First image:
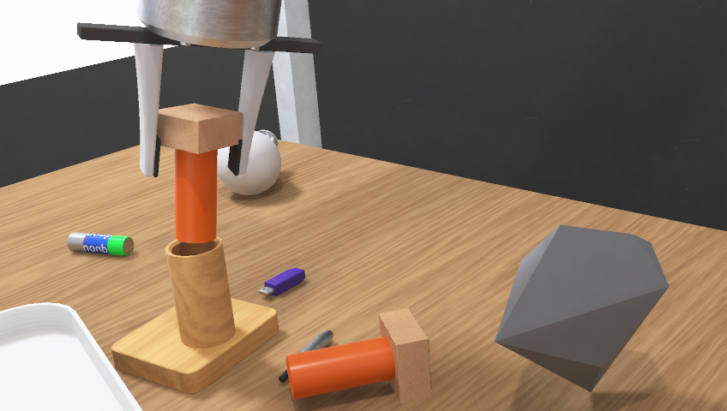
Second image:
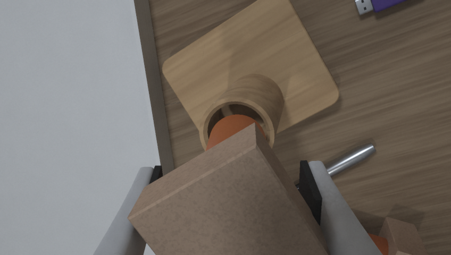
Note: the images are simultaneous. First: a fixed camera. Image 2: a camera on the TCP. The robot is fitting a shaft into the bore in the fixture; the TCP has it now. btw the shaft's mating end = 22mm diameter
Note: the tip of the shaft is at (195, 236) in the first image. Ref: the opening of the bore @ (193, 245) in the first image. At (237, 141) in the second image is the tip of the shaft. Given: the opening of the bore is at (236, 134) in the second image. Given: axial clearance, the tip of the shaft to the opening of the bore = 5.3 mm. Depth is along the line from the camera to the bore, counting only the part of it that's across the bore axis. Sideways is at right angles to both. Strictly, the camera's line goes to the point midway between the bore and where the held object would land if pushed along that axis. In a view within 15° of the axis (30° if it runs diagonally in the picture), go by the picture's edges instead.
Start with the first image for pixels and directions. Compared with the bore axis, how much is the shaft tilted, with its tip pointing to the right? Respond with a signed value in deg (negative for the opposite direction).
-9
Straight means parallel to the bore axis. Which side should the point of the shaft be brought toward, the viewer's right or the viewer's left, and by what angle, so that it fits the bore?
The viewer's right, 9°
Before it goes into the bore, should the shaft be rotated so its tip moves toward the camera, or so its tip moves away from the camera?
It should be rotated so its tip moves away from the camera.
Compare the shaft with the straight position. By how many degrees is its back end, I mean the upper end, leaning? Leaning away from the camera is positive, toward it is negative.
+2°
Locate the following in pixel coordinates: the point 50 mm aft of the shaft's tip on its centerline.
(196, 145)
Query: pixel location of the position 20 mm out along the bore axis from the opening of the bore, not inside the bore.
(188, 211)
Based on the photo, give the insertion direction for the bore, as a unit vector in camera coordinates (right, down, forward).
[0.07, 0.93, 0.36]
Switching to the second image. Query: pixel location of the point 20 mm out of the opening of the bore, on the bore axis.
(225, 152)
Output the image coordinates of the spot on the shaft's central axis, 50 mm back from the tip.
(233, 203)
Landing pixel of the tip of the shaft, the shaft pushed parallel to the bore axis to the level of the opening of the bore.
(239, 137)
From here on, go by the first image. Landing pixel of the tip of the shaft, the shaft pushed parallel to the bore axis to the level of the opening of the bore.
(197, 245)
